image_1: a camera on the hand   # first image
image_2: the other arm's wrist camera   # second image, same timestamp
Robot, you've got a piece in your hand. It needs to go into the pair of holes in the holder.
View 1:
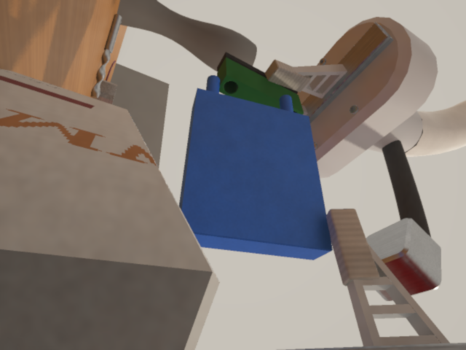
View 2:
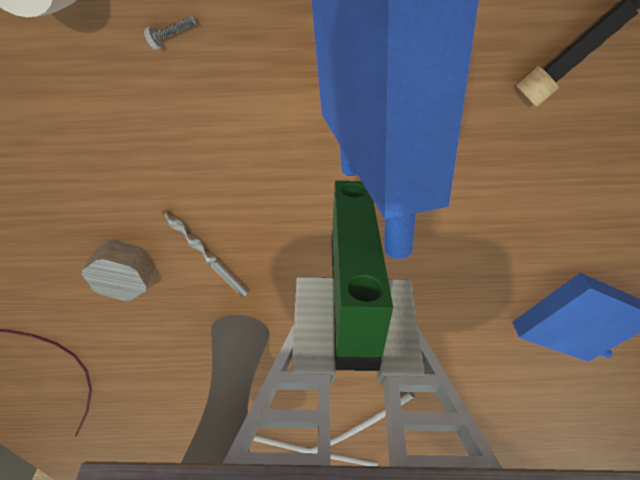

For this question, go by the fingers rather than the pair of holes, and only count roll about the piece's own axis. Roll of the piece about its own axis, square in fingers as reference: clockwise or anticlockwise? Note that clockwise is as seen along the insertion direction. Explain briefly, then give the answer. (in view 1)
Across its tip, its midline runs from (207, 78) to (290, 100)
Square in the fingers, that would run from (206, 88) to (294, 90)
So it's rolled about 16° clockwise
So: Clockwise
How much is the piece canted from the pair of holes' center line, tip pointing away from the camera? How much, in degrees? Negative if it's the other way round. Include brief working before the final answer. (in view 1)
If it were straight, the piece would be seen about 35° from end-on
It's seen about 40° from end-on
Its back end leans 40 - 35 = 5° further from the camera, so its tip points nearer to the camera
So: -5
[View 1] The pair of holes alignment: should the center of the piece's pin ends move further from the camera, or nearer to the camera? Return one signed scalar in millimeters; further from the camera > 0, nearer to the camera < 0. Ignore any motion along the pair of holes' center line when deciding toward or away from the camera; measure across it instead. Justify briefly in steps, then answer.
View 1: tip at (250, 89), pair of holes at (262, 102)
View 2: tip at (371, 205), pair of holes at (358, 231)
Let g be the gap along the axis, d the offset away from view 1's camera, and s the offset to the right in view 1
s ≈ -5.0 mm
In view 1 it looks -7.4 mm out along the axis: 0.61 g + 0.79 d + 0.02 s = -7.4
In view 2 it looks 7.0 mm out along the axis: 0.8 g - 0.45 d - 0.4 s = 7.0
Solving: g = 0.7 mm, d = -9.8 mm
So: 9.8
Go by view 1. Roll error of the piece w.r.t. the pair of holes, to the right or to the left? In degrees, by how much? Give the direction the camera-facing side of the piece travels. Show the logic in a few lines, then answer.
Across its tip, its midline runs from (207, 78) to (290, 100)
Matched to the pair of holes, that would run from (210, 70) to (285, 106)
So it's rolled about 12° to the left
So: Left, 12 deg
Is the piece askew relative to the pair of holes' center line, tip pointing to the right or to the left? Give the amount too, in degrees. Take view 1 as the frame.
Right, 4 deg
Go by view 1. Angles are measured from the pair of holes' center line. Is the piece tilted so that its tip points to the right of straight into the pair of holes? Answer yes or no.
yes
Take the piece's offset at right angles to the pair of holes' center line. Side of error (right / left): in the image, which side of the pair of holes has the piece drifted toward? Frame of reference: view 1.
Left
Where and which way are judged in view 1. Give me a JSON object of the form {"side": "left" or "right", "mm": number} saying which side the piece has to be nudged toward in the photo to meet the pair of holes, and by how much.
{"side": "right", "mm": 5.0}
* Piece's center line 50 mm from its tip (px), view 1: (252, 172)
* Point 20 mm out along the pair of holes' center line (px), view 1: (266, 128)
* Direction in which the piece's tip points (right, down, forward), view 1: [0.02, -0.84, 0.54]
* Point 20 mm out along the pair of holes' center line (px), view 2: (366, 156)
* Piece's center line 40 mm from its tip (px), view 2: (370, 39)
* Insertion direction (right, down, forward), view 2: [-0.03, 0.78, 0.63]
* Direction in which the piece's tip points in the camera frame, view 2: [0.09, 0.77, 0.63]
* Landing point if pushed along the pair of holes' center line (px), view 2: (371, 208)
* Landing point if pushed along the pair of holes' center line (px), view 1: (250, 88)
